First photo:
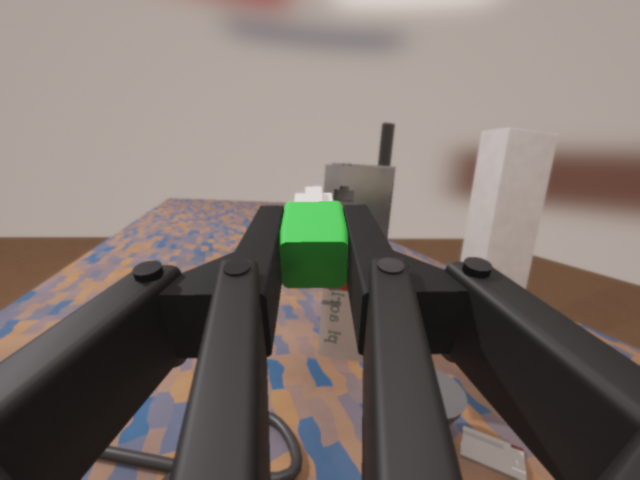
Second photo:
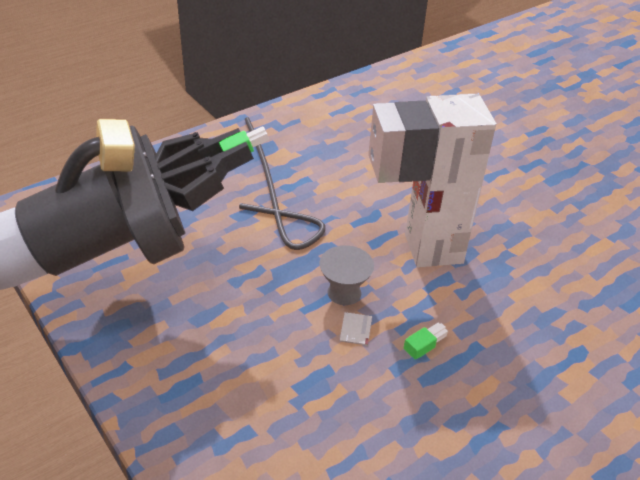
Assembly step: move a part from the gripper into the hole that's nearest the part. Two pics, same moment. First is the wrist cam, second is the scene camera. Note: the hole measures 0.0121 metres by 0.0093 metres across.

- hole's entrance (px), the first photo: (343, 195)
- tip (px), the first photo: (313, 202)
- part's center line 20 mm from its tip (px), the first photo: (313, 230)
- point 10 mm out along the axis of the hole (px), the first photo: (341, 196)
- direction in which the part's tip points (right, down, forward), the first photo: [-0.02, -0.48, 0.88]
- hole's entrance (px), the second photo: (374, 130)
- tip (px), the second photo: (266, 133)
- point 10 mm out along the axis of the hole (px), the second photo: (362, 130)
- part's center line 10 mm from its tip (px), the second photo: (255, 138)
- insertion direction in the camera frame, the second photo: [0.99, -0.08, 0.13]
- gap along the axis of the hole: 91 mm
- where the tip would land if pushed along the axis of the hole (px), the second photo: (374, 126)
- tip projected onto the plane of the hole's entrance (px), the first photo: (343, 190)
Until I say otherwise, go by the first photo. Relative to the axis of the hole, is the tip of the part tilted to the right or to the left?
left
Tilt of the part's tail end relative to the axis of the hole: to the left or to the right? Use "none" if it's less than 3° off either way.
right
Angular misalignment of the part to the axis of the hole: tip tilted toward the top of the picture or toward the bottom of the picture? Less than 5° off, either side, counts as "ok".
up
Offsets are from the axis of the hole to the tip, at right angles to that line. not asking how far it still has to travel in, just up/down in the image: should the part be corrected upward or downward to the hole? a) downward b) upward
a
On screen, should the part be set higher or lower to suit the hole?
lower
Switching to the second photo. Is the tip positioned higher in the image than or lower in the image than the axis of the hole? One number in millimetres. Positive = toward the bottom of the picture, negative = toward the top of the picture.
-3
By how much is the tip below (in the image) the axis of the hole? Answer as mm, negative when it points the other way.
-3
